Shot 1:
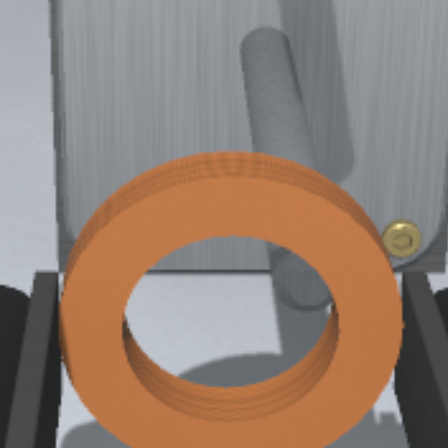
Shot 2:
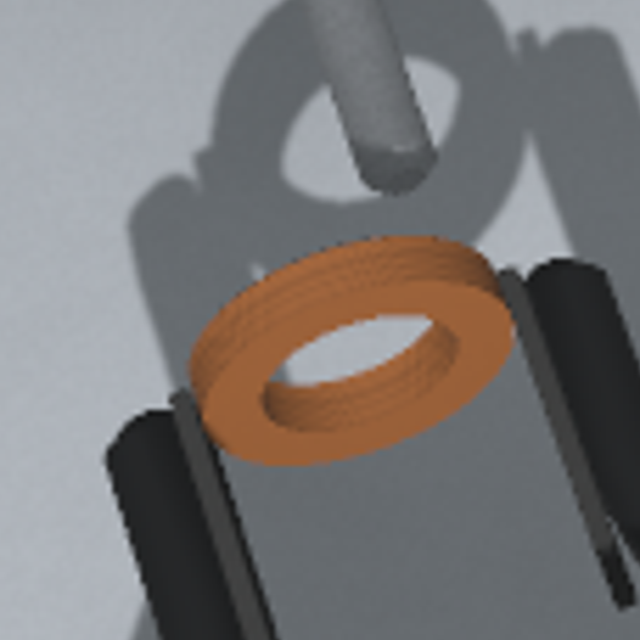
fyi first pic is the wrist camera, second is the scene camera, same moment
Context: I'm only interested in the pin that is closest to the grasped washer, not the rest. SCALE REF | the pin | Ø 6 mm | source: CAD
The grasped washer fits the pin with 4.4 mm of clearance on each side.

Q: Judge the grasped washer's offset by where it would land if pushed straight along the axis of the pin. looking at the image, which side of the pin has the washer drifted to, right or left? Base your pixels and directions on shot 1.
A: left
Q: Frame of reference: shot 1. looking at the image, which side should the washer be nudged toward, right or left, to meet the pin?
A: right
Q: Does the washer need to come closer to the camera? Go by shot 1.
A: No.
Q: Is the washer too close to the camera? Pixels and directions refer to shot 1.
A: Yes.
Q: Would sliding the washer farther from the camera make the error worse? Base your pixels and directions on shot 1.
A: No
